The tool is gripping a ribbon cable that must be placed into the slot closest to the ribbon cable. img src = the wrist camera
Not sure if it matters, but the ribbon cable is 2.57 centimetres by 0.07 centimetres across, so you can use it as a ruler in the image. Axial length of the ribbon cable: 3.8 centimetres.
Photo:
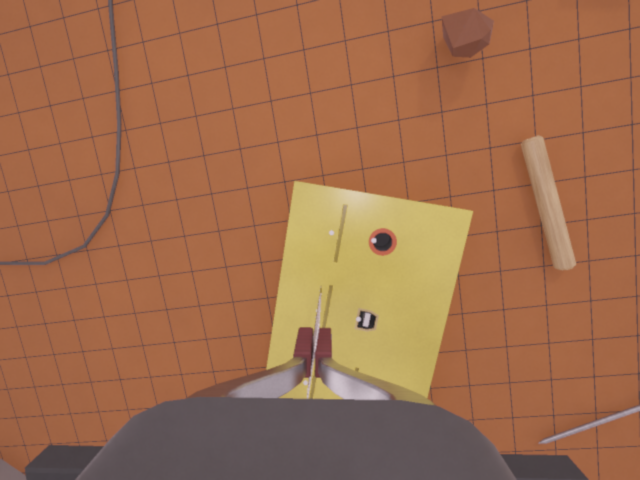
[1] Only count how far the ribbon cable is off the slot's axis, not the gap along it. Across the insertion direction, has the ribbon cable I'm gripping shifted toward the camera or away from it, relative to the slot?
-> It has shifted toward the camera.
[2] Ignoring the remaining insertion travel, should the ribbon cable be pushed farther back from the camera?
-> Yes.
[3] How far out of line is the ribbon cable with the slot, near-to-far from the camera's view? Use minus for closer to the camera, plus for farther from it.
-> -3 mm
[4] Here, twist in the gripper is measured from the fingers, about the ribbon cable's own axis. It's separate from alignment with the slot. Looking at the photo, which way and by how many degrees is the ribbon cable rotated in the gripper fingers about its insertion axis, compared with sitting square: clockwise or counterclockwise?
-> clockwise, 8.2°
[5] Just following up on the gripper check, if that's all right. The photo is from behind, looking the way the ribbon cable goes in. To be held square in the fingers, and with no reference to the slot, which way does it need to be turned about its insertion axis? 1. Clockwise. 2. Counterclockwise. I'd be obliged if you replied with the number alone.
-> 2
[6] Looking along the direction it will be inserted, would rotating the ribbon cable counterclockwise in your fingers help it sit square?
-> Yes
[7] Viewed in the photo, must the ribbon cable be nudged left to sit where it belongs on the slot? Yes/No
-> No
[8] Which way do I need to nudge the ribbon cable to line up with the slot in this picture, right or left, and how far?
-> Right, 4 mm
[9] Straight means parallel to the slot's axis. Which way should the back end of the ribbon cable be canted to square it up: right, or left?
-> It should be canted left.
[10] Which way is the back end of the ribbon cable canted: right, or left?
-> It's canted right.
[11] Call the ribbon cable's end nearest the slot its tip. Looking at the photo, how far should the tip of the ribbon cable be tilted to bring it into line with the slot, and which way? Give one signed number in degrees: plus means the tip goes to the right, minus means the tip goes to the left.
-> 5.2°
